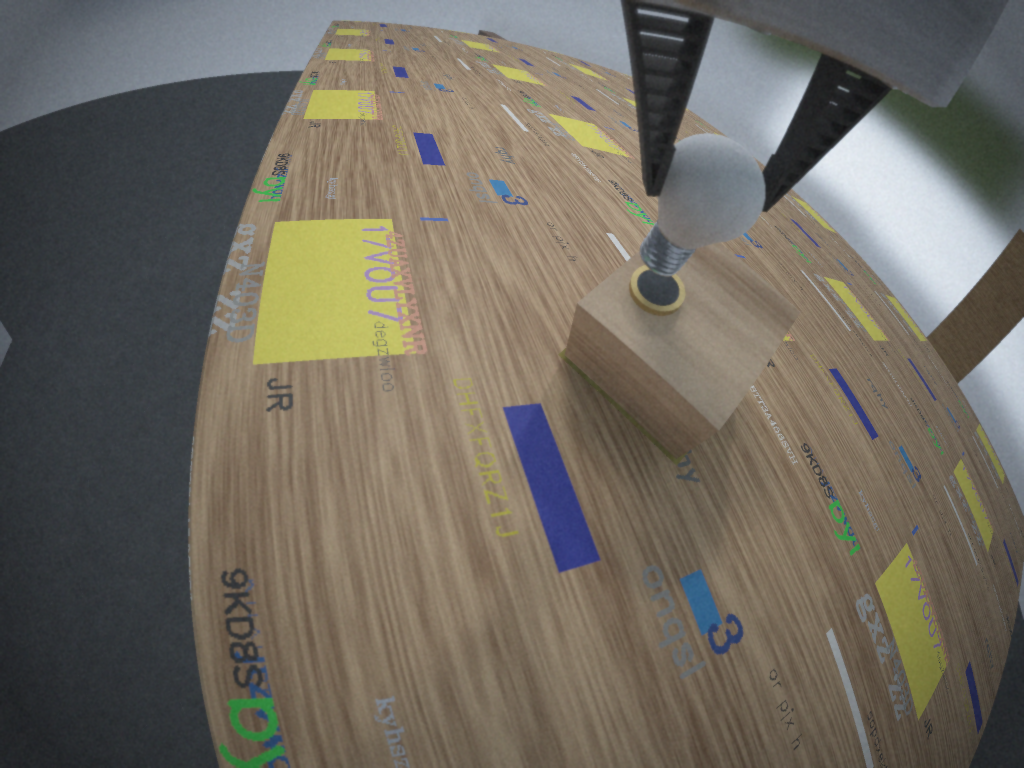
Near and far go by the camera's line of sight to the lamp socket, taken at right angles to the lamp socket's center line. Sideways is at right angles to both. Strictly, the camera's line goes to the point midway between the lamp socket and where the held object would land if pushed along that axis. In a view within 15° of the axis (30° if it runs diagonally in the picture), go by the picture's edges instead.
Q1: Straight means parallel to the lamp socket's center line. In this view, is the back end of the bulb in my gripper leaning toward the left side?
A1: No
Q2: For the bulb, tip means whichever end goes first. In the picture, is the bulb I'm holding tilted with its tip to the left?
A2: Yes
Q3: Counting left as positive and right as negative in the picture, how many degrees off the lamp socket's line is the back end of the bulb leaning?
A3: -9.3°
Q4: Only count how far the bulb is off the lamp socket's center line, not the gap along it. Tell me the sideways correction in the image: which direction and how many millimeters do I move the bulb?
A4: Right, 4.3 mm
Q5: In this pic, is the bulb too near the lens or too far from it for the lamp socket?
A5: Too far
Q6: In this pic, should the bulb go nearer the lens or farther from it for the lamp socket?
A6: Nearer
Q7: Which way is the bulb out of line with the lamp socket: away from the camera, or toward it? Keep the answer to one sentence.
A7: It is out of line away from the camera.
